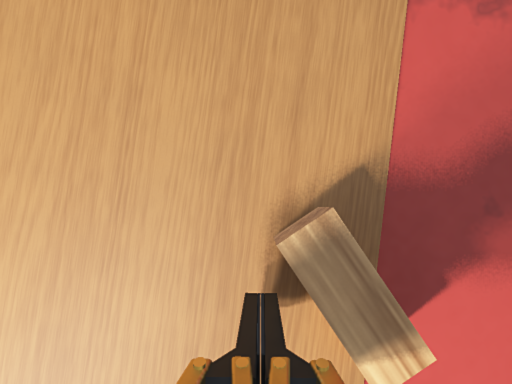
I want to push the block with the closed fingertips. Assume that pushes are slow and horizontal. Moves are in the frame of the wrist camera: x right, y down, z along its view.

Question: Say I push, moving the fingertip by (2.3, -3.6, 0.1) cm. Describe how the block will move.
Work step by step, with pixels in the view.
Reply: The push goes from (260, 310) to (307, 237).
In the view, it goes mostly up.
The center of mass is at (344, 290).
The push's line passes left of the center of mass.
Pushing up, left of the center of mass, turns it clockwise.
Answer: It slides, and turns clockwise by about 30° (seen from above).

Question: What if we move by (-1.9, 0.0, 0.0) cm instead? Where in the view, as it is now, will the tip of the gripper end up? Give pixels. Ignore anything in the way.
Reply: (223, 310)

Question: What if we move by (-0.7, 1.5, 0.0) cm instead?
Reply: (245, 339)
